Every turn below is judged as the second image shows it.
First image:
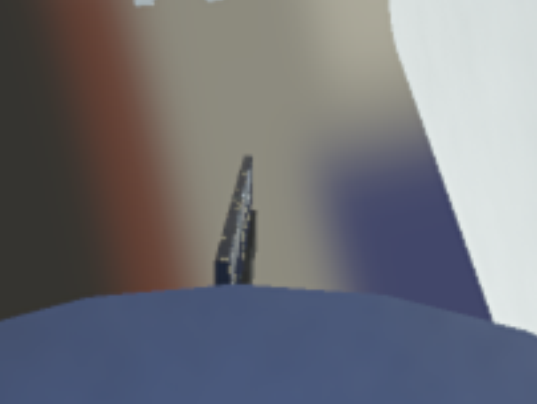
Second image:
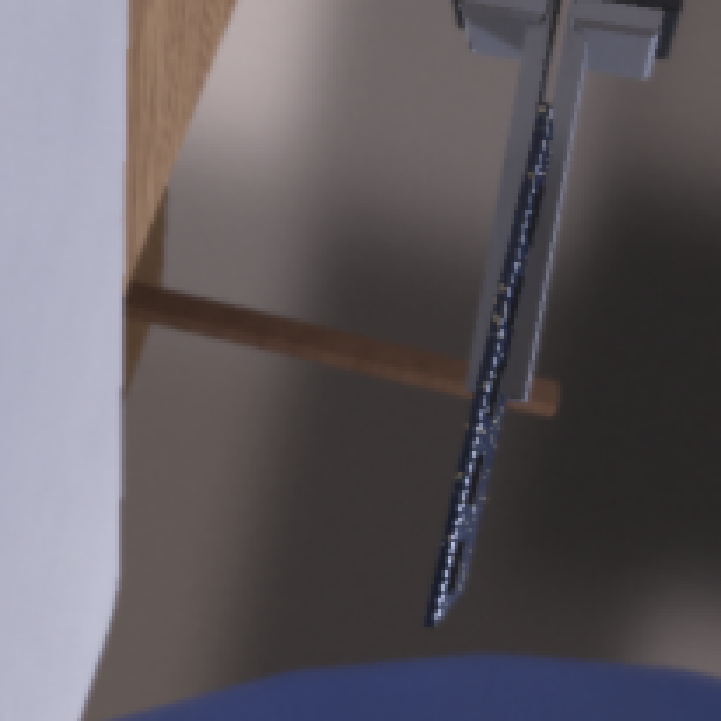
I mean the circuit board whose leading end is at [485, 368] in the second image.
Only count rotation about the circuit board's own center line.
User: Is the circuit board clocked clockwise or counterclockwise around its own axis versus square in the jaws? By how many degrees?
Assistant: Clockwise, 2.9 degrees
